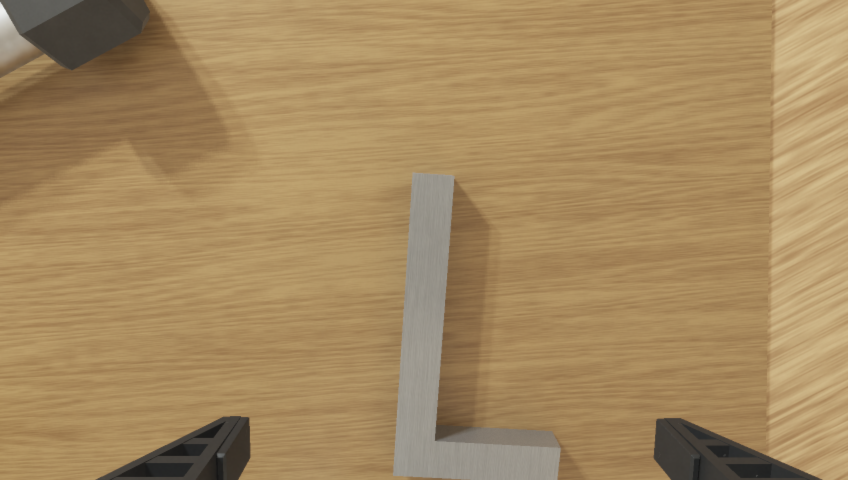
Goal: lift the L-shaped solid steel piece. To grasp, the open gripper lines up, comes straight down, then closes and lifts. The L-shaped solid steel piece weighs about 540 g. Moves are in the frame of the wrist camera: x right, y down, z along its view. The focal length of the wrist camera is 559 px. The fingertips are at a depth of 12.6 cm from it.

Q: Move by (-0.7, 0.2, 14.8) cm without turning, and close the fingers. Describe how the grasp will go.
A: It's held firmly, and lifts cleanly.
